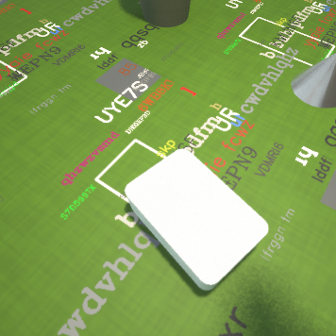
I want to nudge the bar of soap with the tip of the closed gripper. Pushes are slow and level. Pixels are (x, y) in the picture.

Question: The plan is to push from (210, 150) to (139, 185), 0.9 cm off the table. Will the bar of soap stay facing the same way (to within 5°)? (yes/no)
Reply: no
